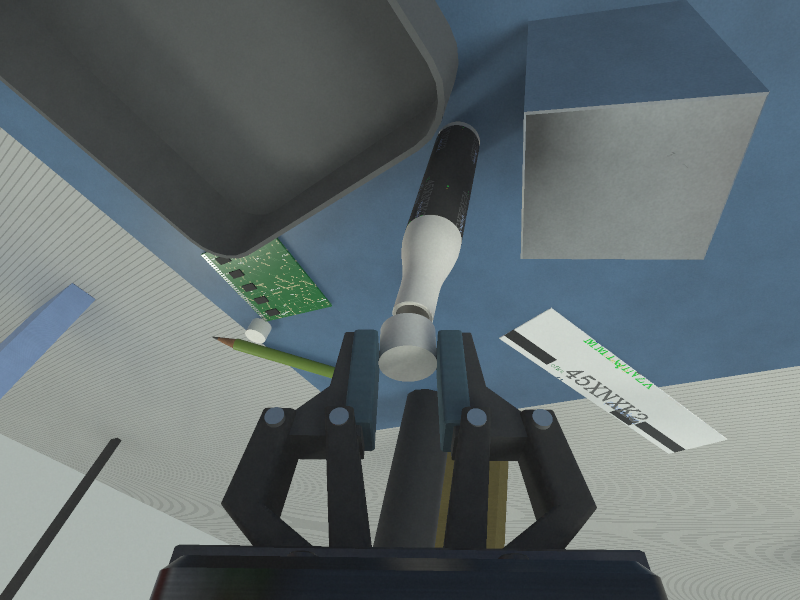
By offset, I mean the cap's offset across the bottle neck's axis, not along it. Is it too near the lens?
No
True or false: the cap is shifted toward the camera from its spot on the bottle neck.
False
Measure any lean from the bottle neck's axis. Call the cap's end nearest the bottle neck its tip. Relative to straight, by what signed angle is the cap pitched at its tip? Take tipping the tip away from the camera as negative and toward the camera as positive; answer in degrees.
-4°
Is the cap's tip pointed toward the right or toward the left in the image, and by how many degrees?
Toward the left, 11°
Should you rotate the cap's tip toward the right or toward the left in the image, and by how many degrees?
Toward the right, 11°
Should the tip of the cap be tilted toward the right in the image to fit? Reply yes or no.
yes
